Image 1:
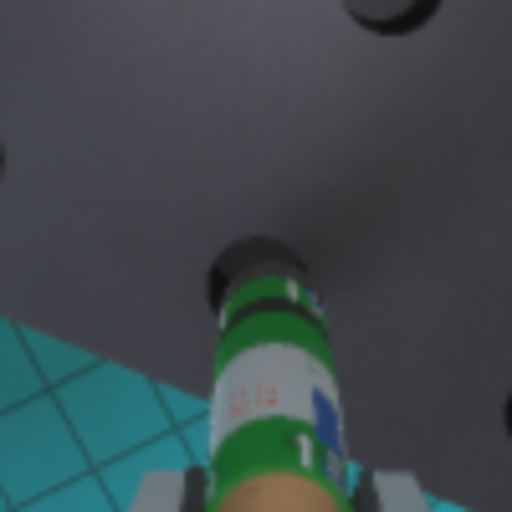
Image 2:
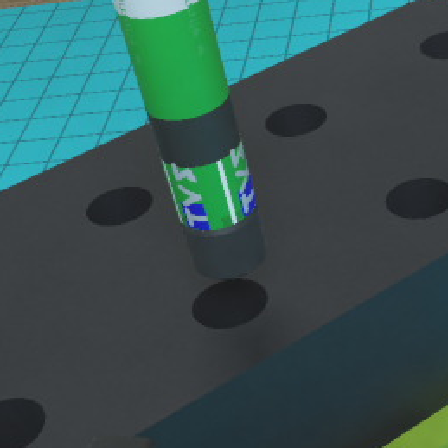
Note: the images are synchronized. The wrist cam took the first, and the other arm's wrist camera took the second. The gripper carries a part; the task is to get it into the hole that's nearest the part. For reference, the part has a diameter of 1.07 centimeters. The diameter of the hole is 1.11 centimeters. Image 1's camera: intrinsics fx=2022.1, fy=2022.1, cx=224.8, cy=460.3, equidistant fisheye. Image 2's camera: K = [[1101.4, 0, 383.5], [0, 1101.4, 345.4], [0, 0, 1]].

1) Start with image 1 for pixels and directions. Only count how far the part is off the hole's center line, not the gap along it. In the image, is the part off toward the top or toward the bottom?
Bottom
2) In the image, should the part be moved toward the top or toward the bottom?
Top
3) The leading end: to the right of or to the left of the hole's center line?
right
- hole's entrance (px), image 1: [257, 287]
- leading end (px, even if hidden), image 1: [272, 310]
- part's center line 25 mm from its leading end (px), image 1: [274, 366]
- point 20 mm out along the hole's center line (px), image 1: [257, 327]
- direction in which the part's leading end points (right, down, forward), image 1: [0.02, -0.28, 0.96]
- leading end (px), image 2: [231, 260]
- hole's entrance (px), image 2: [229, 303]
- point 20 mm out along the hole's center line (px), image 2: [197, 187]
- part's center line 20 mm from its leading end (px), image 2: [198, 137]
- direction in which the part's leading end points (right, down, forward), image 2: [0.12, 0.74, 0.67]
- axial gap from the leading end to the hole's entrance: 6.9 mm
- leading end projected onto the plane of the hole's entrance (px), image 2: [241, 298]
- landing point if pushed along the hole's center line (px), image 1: [272, 296]
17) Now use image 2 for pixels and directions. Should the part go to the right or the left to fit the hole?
It should go to the left.
